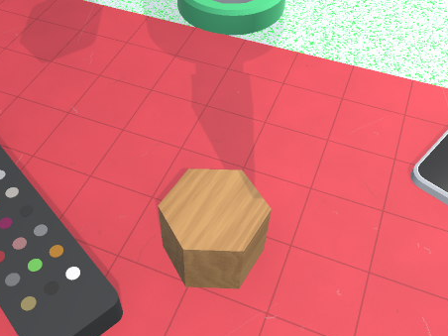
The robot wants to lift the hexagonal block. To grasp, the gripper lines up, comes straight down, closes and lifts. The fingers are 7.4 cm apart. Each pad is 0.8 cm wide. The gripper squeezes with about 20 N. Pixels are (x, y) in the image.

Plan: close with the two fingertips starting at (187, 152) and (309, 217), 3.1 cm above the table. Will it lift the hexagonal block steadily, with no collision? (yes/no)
no
